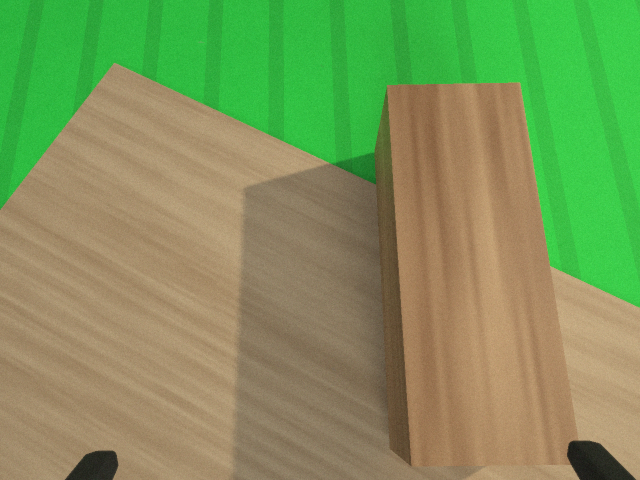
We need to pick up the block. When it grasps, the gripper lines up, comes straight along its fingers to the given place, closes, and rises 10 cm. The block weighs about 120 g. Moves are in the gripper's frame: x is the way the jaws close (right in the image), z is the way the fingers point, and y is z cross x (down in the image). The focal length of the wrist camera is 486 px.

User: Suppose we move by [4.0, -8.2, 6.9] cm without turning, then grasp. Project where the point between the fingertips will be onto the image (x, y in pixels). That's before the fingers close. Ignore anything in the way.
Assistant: [466, 43]

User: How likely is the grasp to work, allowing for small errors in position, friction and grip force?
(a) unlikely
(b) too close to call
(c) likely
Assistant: a

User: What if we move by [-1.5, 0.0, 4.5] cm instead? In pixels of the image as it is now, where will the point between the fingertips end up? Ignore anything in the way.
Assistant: [281, 344]

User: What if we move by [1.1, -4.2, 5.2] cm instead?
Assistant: [371, 194]
